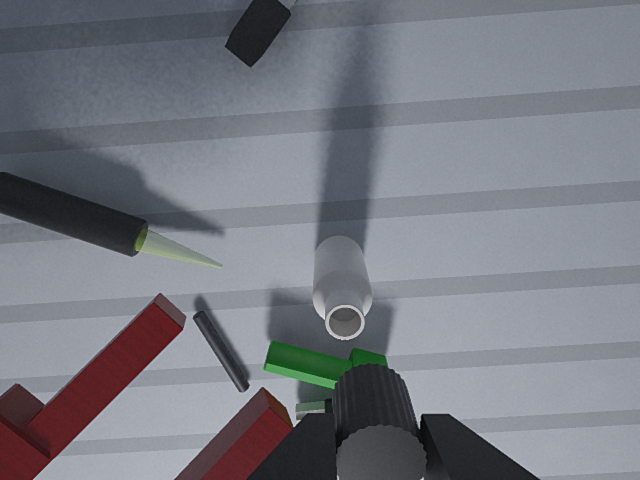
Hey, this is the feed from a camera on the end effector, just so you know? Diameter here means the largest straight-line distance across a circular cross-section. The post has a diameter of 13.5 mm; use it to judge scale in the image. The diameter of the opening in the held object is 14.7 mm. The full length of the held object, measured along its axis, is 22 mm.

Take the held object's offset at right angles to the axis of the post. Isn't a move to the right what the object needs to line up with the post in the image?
No
